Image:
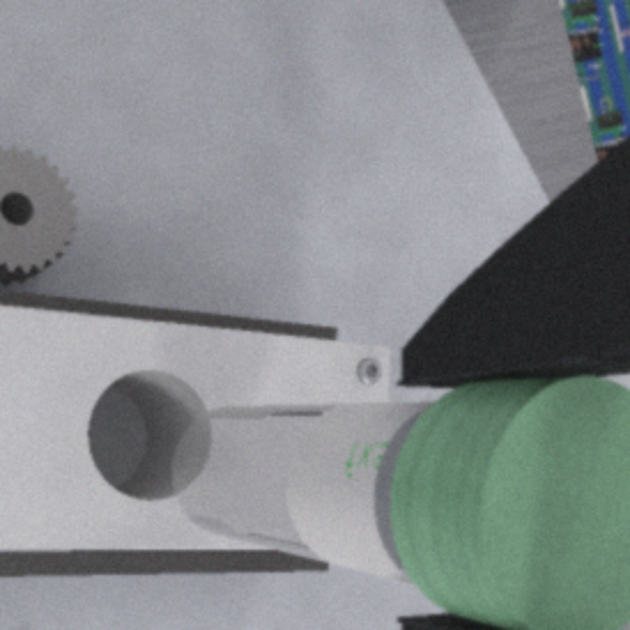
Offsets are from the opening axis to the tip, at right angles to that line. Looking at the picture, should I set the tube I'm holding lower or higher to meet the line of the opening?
higher
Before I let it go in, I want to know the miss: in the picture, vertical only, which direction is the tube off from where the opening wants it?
Down
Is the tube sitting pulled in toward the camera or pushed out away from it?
Pushed out away from the camera, 9 mm.
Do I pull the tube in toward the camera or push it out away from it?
Pull it in toward the camera, 9 mm.
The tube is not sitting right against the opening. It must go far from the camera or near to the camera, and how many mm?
Near to the camera, by 9 mm.
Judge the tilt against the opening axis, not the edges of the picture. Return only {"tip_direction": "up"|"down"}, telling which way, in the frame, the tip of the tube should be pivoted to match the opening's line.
{"tip_direction": "down"}
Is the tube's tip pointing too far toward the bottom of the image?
No
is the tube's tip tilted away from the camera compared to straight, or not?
no
